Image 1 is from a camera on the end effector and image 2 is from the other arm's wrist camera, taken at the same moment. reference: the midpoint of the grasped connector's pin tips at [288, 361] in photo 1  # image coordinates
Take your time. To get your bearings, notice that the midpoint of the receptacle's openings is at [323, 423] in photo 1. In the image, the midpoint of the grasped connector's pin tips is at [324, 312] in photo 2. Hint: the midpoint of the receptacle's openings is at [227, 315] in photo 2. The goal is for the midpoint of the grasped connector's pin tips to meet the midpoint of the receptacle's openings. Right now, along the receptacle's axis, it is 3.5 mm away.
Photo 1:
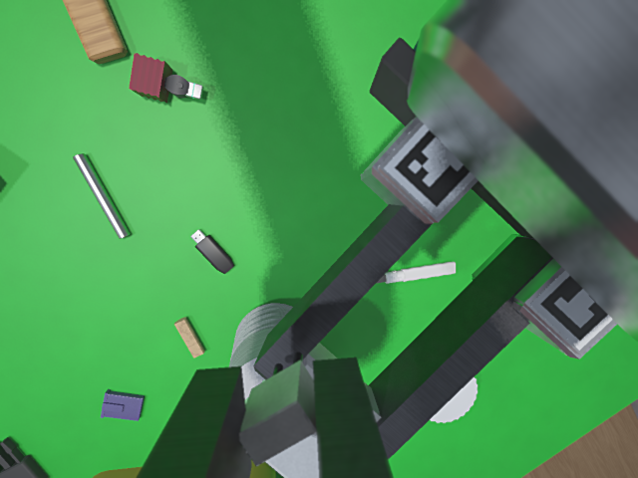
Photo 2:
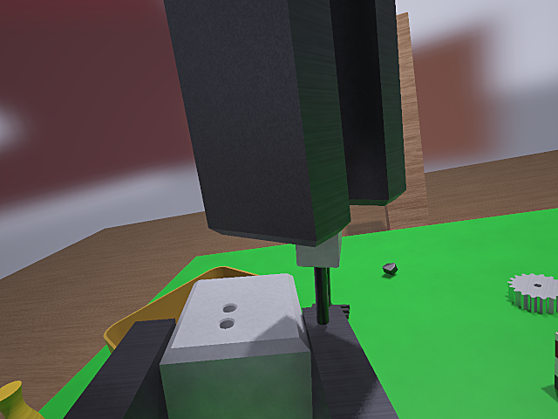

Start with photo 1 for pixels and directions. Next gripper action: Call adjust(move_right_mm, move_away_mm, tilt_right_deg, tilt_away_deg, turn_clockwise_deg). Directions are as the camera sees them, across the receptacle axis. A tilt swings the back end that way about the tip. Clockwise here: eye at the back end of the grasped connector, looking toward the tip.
adjust(8.6, 16.4, 0, -2, -17)
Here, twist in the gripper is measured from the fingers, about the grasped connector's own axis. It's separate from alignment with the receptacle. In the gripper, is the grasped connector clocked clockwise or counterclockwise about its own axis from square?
counterclockwise
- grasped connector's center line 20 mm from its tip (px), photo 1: [279, 416]
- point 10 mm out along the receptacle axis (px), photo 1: [325, 452]
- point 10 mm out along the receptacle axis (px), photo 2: [222, 266]
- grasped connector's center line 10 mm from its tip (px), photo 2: [321, 256]
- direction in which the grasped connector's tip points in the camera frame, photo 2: [0.07, 0.97, 0.22]
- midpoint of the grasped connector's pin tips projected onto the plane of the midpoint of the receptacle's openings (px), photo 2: [324, 330]
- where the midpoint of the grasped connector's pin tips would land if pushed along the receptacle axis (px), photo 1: [289, 355]
